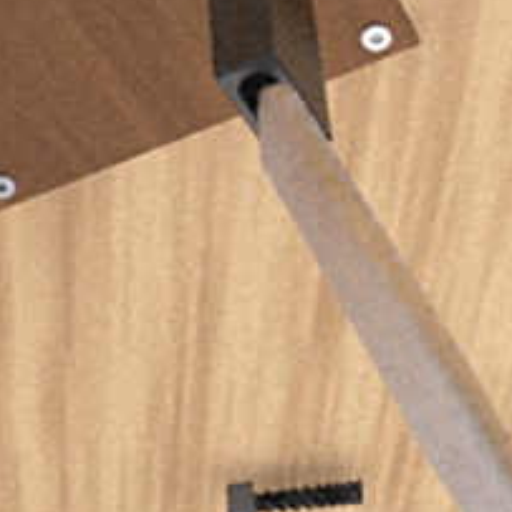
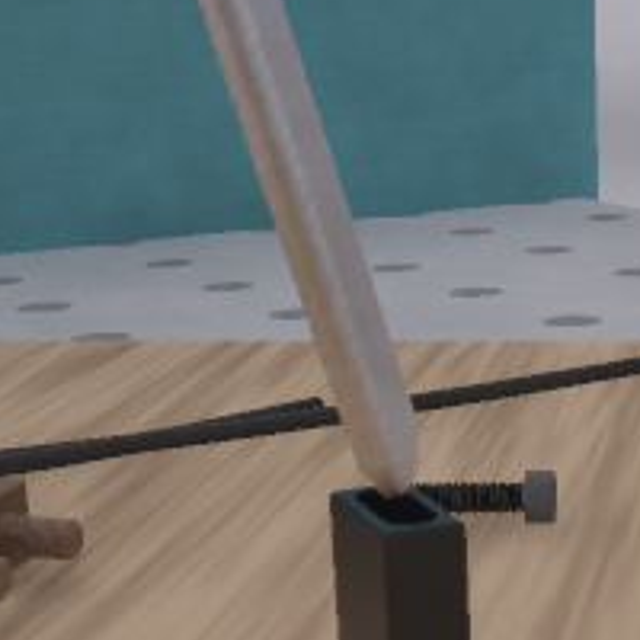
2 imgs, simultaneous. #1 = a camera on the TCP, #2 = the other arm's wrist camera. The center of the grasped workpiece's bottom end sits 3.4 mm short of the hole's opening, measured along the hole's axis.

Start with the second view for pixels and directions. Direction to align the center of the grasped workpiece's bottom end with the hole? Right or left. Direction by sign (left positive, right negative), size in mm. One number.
1
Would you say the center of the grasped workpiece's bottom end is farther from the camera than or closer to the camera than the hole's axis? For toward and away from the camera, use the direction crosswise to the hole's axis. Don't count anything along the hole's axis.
closer
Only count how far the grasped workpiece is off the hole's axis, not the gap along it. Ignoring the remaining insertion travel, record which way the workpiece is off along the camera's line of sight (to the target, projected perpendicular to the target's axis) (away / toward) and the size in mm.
Toward, 3 mm
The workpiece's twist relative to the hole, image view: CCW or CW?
CW
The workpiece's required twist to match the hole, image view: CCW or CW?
CCW
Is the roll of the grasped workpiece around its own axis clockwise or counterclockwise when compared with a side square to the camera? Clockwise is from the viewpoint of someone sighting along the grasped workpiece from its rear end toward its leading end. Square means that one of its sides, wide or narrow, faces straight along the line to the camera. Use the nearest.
clockwise
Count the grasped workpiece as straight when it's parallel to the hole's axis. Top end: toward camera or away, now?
toward
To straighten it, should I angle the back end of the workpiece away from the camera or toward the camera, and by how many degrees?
Away from the camera, 6 degrees
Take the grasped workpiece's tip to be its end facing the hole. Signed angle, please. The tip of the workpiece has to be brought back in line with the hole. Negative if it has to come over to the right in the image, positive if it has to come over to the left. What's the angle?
14°
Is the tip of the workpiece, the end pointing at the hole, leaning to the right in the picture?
Yes
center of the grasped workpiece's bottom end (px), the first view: (268, 112)
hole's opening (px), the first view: (275, 111)
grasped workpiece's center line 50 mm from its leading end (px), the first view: (418, 363)
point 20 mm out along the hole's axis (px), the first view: (287, 221)
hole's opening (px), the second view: (395, 505)
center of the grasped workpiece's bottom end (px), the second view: (400, 479)
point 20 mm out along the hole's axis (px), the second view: (384, 300)
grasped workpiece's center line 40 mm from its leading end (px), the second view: (263, 68)
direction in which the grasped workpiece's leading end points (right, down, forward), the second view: [0.26, 0.88, 0.40]
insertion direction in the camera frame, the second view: [0.03, 0.96, 0.29]
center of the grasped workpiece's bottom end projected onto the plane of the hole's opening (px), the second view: (401, 514)
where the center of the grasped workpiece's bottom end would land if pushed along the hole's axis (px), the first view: (266, 94)
